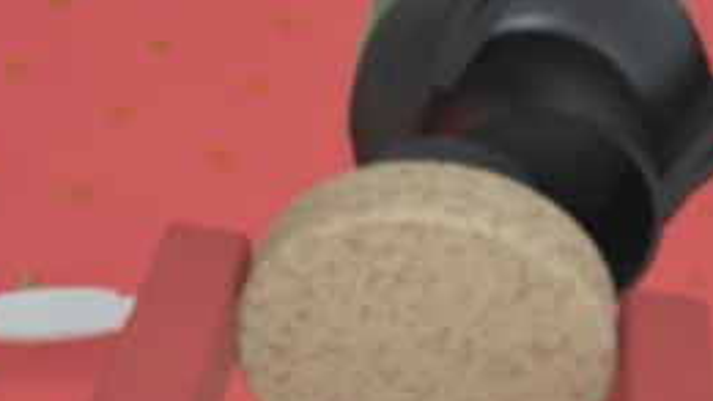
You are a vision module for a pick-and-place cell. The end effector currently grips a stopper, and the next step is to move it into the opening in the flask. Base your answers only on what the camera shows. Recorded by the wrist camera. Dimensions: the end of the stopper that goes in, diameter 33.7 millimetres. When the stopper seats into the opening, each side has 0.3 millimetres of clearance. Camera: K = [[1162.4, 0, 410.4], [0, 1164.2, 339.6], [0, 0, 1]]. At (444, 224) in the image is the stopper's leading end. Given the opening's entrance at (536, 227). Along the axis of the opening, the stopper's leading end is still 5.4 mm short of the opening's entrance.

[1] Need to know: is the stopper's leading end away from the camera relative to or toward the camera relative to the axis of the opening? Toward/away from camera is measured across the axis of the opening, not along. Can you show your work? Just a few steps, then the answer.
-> Leading end at (444, 224), opening at (536, 227)
Gap along the axis ≈ 5.4 mm
Pushed straight in, it lands at (445, 205)
Its miss has a component of 22.9 px toward the camera
Scale that way ≈ 6.01 px/mm
Offset = 22.9 / 6.01 = 3.8 mm
So: toward

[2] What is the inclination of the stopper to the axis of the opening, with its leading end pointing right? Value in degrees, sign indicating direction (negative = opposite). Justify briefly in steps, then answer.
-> Leading end at (444, 224)
20 mm back along its center line: (429, 318)
If it were straight, that would be at (439, 304)
The difference has a component of 10.3 px left
At about 7.82 px/mm, that's 10.3 / 7.82 = 1.3 mm
Its rear end leans asin(1.3 / 20) = 4° that way, so its leading end points right
So: 4

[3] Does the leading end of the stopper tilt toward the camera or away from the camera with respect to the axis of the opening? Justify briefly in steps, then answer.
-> If it were straight, the stopper would be seen about 30° from end-on
It's seen about 37° from end-on
Its rear end leans 37 - 30 = 7° away from the camera, so its leading end points toward the camera
So: toward

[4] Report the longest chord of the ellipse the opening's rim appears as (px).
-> 235 px

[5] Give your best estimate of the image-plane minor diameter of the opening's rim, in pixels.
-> 202 px

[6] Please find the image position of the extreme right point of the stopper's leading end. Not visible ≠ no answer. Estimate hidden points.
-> (547, 227)

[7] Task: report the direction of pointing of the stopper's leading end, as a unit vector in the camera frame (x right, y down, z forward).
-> [0.11, -0.68, 0.73]

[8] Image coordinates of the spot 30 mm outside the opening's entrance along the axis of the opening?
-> (544, 349)

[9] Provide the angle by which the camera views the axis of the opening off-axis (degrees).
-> 31 deg

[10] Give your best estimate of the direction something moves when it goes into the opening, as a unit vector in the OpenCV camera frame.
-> [0.05, -0.59, 0.81]

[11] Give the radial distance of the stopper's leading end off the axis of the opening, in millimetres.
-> 13.8 mm
